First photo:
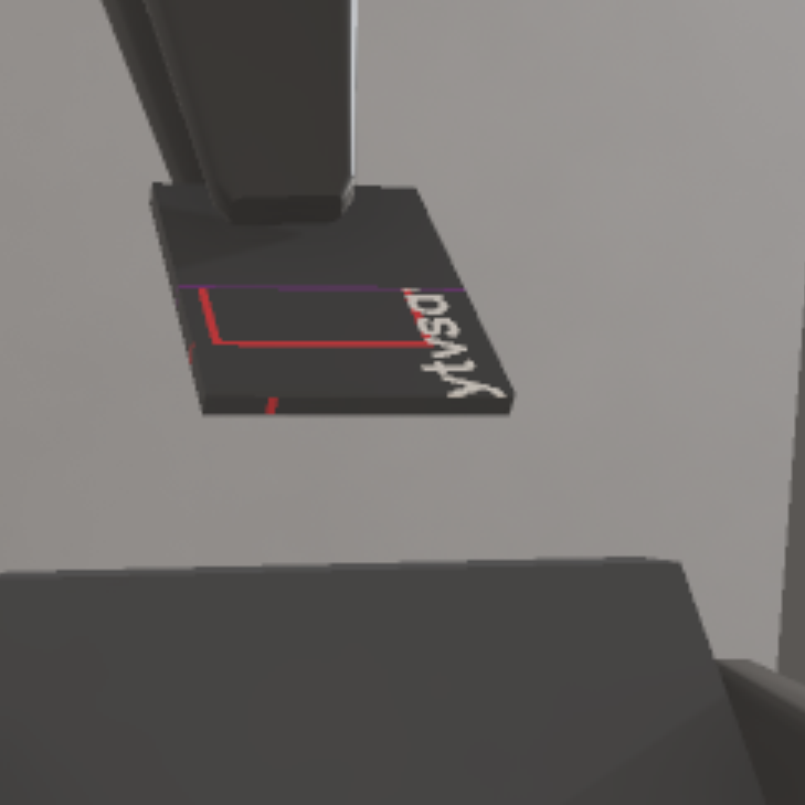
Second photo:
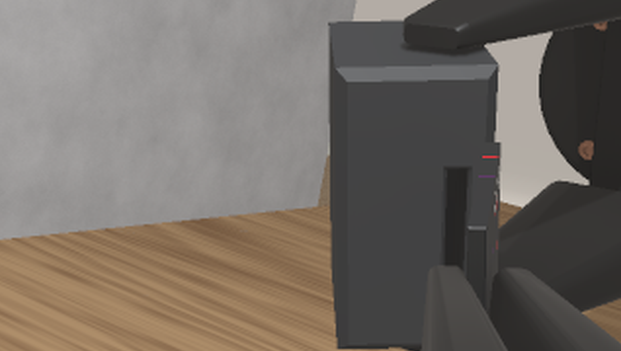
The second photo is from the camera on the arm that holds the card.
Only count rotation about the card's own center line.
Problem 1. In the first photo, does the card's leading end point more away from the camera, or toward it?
Toward
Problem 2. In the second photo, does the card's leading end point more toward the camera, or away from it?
Away
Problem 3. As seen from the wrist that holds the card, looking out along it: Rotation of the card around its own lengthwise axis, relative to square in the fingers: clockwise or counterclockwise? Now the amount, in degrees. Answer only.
Counterclockwise, 5 deg
